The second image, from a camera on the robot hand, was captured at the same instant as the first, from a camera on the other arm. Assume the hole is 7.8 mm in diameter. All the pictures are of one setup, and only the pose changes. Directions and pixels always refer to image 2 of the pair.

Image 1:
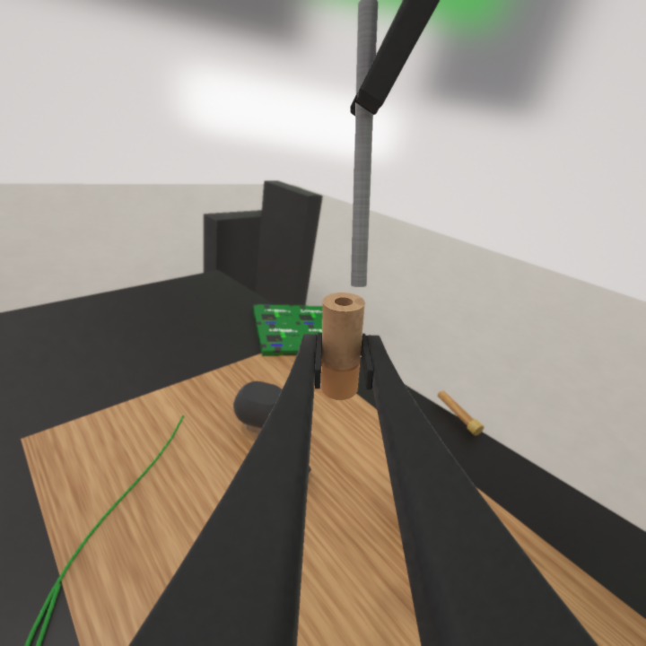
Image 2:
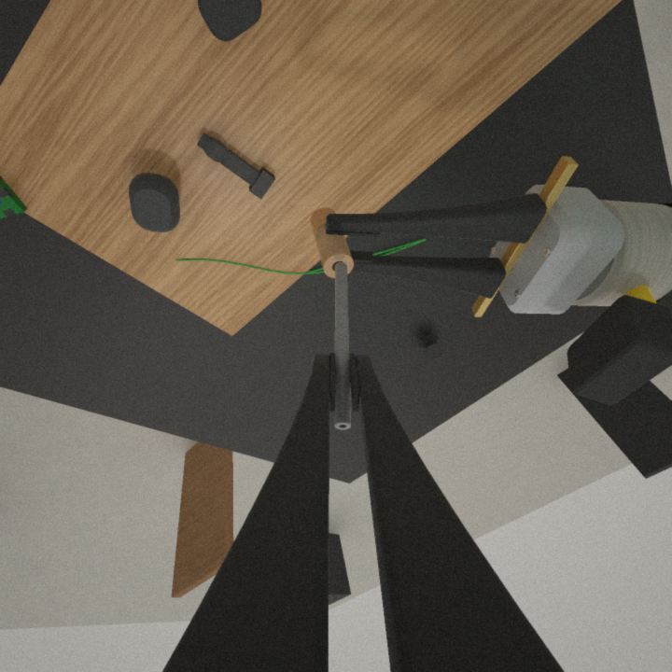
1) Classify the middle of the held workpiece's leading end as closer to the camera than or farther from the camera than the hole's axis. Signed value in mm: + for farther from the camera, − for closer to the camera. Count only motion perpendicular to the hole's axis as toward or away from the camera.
-5.7
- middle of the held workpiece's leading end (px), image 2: [341, 266]
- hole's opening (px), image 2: [338, 266]

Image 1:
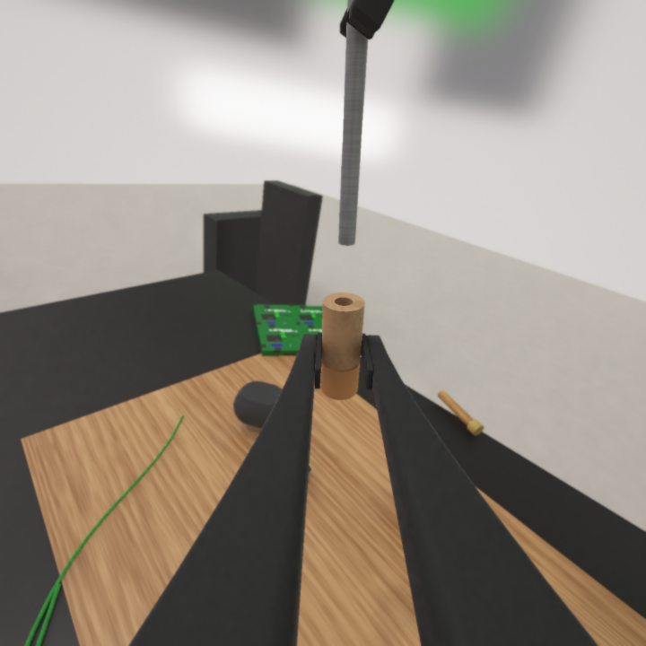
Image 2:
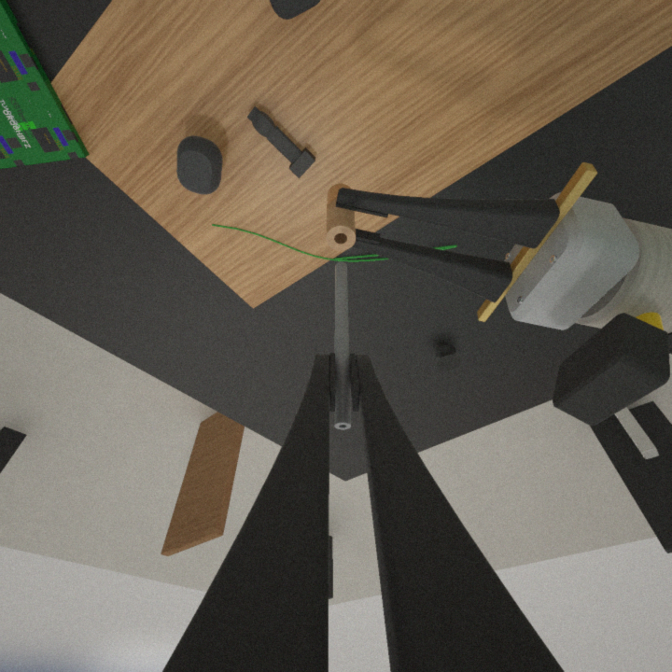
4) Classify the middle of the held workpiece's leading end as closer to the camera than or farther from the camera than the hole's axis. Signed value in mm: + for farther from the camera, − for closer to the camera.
0.0
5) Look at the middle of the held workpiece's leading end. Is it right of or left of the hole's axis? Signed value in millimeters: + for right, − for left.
0.0
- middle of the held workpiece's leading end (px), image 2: [341, 266]
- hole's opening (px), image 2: [340, 238]

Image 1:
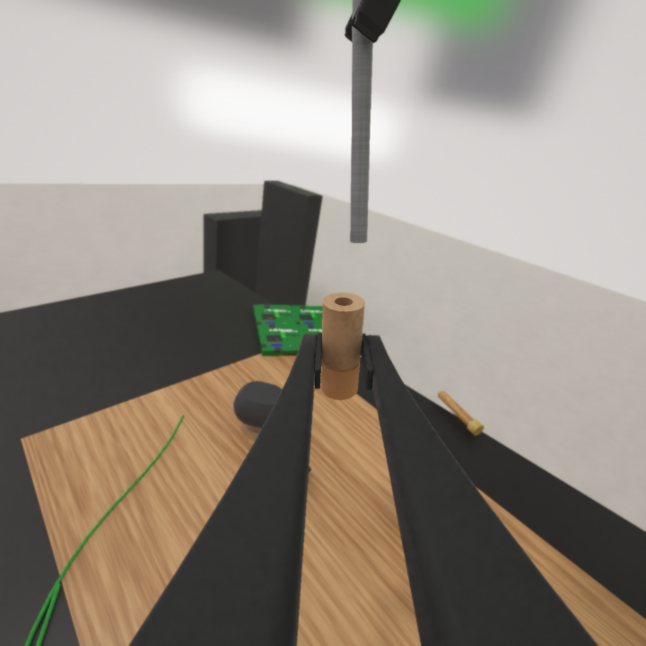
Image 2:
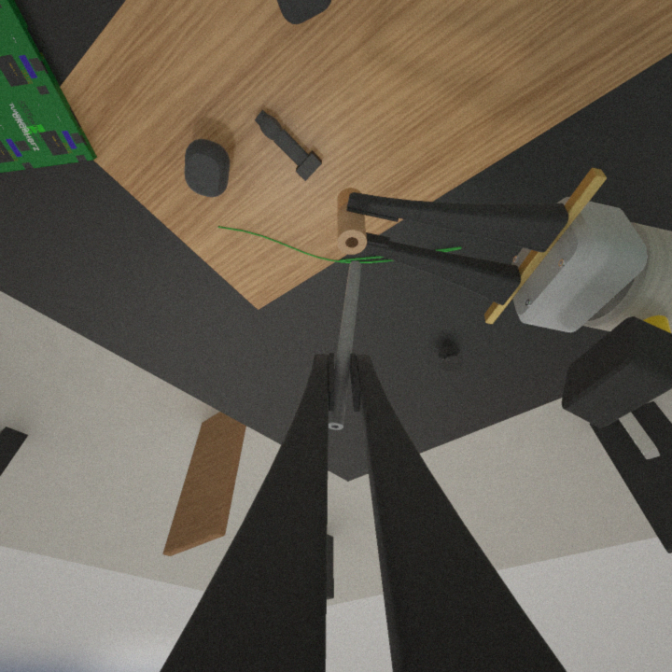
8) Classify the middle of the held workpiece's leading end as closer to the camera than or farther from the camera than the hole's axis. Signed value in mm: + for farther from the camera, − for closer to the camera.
-4.2
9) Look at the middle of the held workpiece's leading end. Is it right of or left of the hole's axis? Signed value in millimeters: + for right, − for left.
1.5
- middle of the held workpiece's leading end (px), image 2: [355, 265]
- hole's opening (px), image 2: [351, 242]
